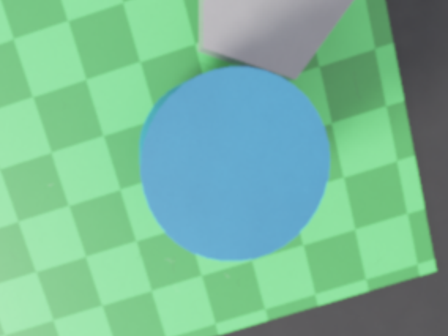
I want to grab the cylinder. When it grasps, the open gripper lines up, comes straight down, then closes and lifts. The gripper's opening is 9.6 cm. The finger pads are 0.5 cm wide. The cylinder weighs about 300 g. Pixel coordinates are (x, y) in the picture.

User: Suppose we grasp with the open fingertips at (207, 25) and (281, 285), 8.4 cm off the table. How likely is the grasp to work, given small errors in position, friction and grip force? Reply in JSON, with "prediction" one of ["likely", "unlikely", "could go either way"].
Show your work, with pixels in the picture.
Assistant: Way in: clear.
The fingers overlap it by 2.7 cm from their tips.
Width at the pads: 6.0 cm
Once gripped, the pads press on it about 10° from head-on.
Weight: about 300 g
Center of mass: (218, 156), 0.7 cm horizontally from the middle of where it's gripped
The pads can hold that.
Answer: {"prediction": "likely"}
